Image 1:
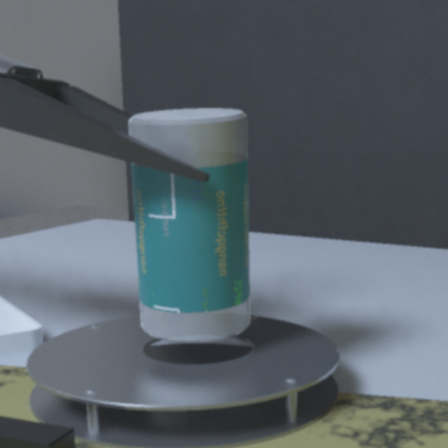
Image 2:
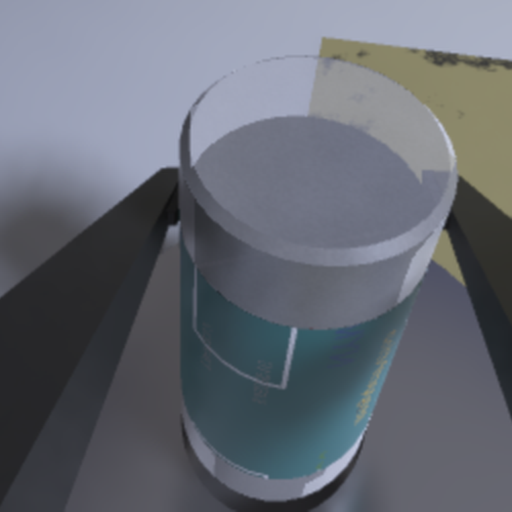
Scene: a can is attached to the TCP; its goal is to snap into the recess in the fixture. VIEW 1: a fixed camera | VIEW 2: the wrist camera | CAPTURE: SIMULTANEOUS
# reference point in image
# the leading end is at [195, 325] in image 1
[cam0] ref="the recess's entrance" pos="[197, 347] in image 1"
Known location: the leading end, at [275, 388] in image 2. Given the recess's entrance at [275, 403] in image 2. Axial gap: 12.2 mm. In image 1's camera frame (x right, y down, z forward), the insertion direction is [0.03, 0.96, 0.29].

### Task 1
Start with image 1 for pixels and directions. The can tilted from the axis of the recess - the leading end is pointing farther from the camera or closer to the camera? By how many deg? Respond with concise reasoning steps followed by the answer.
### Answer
If it were straight, the can would be seen about 75° from end-on
It's seen about 71° from end-on
Its top leans 75 - 71 = 4° closer to the camera, so its leading end points farther from the camera
Answer: Farther, 4°
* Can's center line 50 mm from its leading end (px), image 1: [192, 234]
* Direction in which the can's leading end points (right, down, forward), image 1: [0.04, 0.94, 0.34]
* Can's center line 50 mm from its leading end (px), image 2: [291, 298]
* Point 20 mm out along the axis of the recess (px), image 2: [276, 373]
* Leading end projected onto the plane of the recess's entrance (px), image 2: [274, 406]
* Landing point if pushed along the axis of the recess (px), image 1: [196, 347]
